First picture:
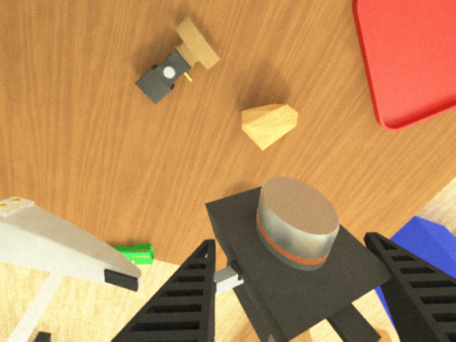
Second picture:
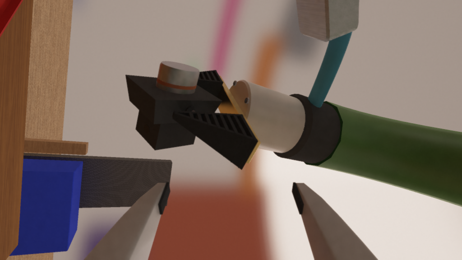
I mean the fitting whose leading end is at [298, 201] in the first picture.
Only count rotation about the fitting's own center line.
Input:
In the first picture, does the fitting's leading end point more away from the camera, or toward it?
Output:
Toward

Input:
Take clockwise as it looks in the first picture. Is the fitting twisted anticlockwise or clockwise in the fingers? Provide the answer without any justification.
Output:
Anticlockwise

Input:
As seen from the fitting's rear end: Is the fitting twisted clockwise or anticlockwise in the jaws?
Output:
Clockwise
